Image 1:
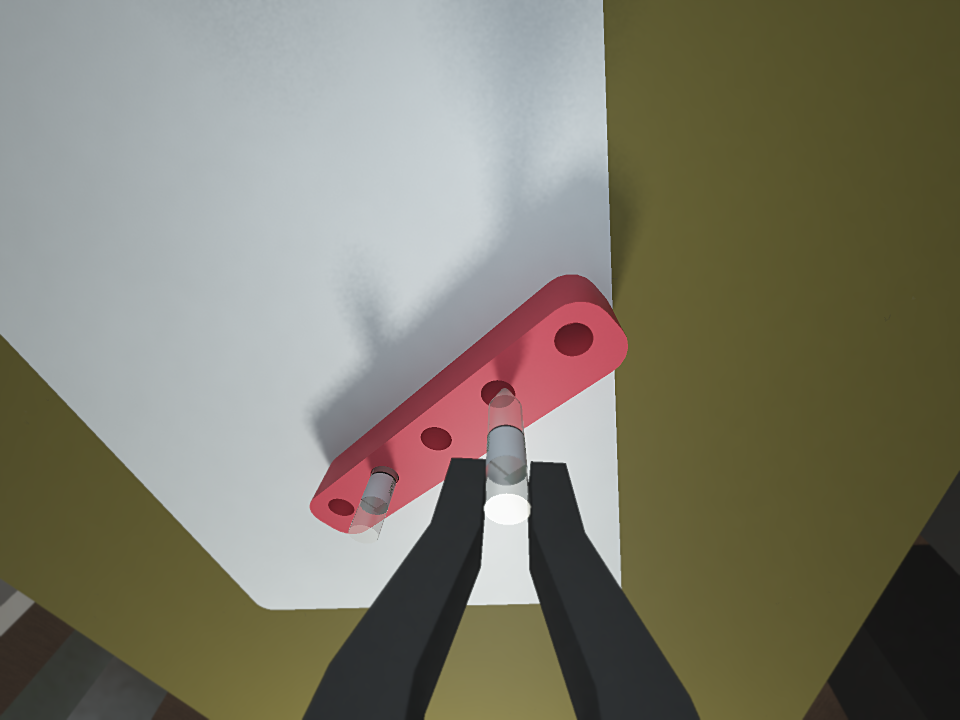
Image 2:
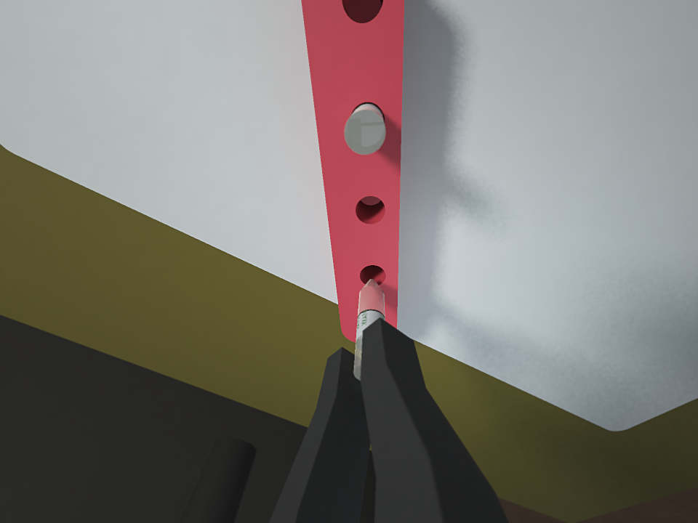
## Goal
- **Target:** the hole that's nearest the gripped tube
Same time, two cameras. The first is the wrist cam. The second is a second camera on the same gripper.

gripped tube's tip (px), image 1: (504, 391)
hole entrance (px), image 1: (498, 394)
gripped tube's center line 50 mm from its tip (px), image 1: (507, 501)
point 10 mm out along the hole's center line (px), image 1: (496, 411)
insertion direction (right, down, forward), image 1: [0.08, -0.53, 0.85]
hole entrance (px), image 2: (372, 276)
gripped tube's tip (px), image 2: (371, 281)
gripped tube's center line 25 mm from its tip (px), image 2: (371, 317)
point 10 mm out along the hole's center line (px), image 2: (372, 288)
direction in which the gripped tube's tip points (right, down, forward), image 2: [0.08, -0.57, 0.82]
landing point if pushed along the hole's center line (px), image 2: (371, 280)
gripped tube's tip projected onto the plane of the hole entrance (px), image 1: (504, 390)

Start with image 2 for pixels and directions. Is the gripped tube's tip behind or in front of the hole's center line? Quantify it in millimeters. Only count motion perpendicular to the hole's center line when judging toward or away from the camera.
behind, 3 mm

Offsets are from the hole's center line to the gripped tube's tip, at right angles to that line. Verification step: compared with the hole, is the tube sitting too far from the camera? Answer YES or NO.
YES

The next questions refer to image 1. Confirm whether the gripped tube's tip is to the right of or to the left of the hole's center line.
right
